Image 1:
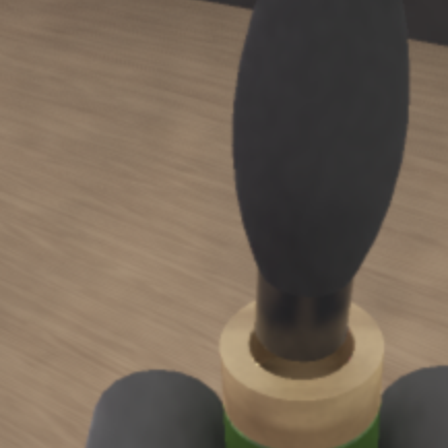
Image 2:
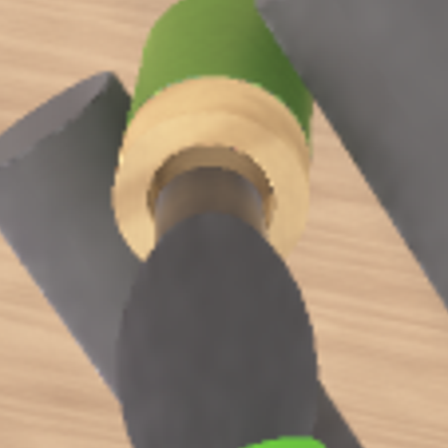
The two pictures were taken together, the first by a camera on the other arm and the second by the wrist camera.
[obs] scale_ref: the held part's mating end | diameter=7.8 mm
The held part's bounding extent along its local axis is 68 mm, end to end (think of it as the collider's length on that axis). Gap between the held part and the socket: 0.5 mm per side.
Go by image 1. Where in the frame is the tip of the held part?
(300, 330)
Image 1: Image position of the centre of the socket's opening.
(301, 342)
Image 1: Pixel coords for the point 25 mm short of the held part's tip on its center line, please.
(324, 68)
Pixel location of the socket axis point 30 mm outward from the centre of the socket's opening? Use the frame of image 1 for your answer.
(302, 11)
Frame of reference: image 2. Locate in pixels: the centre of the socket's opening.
(210, 201)
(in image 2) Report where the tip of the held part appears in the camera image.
(209, 213)
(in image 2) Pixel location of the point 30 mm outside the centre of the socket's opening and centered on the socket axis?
(181, 432)
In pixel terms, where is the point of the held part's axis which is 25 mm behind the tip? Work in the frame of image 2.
(219, 405)
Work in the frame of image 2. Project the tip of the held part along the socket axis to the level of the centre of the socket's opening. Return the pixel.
(210, 203)
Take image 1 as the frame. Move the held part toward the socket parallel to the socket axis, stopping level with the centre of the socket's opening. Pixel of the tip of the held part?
(300, 343)
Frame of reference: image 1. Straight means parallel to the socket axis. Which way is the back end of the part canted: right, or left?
It's canted right.
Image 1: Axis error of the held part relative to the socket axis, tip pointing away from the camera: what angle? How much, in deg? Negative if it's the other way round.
3
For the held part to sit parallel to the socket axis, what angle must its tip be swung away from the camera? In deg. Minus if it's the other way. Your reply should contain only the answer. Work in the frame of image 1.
-3
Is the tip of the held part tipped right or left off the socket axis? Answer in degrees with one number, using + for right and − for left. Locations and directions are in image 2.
-5
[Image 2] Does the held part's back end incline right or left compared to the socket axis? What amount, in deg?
right, 5°
